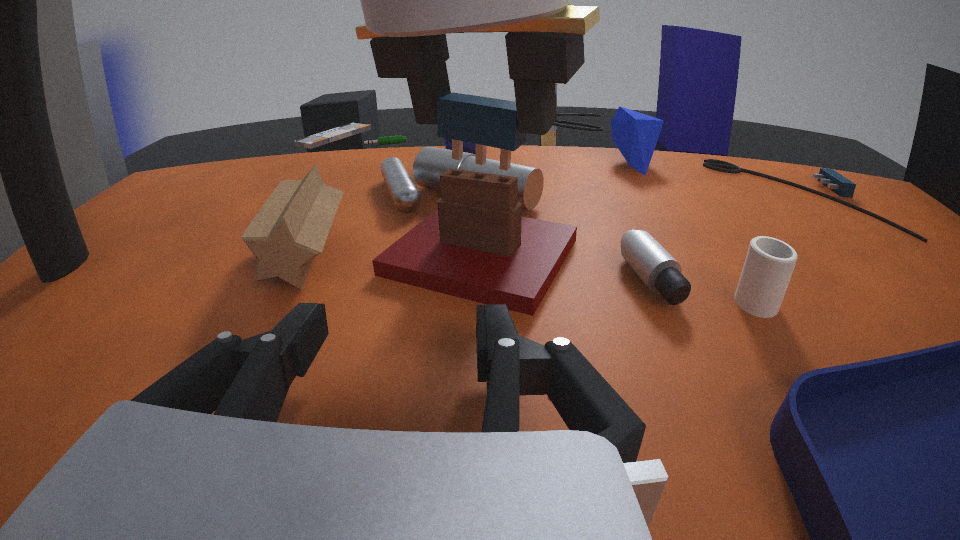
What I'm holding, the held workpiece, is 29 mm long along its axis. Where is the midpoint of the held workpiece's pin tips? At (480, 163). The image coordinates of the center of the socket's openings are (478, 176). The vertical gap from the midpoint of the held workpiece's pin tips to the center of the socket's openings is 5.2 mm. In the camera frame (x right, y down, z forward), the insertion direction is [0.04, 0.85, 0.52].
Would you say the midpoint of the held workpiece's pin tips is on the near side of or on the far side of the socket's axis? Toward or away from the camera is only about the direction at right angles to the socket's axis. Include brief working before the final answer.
Lower end at (480, 163), socket at (478, 176)
Gap along the axis ≈ 5.2 mm
Pushed straight in, it lands at (480, 173)
Its miss has a component of 2.3 px to the far side
Scale that way ≈ 0.73 px/mm
Offset = 2.3 / 0.73 = 3.2 mm
=> Far side
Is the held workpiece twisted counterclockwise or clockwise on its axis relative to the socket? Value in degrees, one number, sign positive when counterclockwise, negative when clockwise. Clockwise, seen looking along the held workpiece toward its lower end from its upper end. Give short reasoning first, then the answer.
Across its lower end, its midline runs from (454, 157) to (508, 169)
Matched to the socket, that would run from (453, 157) to (509, 168)
So it's rolled about 2° clockwise
=> -2
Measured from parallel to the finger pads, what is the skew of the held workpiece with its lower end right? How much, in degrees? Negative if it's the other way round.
-5
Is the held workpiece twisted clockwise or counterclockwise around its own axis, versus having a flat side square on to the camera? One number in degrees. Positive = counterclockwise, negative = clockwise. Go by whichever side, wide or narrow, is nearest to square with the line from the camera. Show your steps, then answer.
Across its lower end, its midline runs from (454, 157) to (508, 169)
Square to the camera, that would run from (450, 162) to (511, 163)
So it's rolled about 26° clockwise
=> -26
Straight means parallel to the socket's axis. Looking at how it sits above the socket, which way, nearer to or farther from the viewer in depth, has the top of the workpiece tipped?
Toward the viewer
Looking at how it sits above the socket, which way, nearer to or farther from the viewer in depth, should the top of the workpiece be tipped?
Away from the viewer
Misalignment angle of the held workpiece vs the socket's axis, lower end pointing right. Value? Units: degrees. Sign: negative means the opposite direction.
-3
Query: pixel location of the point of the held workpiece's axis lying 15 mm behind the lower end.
(481, 131)
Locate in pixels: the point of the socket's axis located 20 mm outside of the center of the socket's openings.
(476, 133)
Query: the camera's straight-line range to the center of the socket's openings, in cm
20.3 cm
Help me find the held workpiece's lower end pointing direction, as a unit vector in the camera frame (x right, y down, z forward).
[-0.01, 0.80, 0.60]
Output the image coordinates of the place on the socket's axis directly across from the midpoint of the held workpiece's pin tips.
(477, 165)
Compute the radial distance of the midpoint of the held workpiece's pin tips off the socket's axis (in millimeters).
3.5
